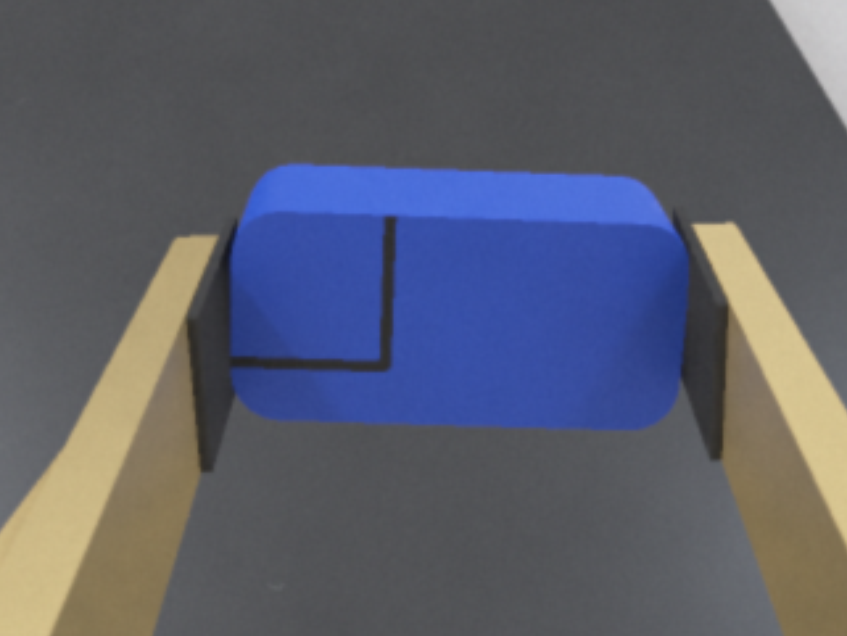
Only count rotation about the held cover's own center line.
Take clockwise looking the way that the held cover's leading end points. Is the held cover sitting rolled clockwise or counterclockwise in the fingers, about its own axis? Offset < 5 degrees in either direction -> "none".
none

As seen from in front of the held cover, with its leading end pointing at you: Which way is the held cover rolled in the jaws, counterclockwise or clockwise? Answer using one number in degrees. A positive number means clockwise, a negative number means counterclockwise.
-4

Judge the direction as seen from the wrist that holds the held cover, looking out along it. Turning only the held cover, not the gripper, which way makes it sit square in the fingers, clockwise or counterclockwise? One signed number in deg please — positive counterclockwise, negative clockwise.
4
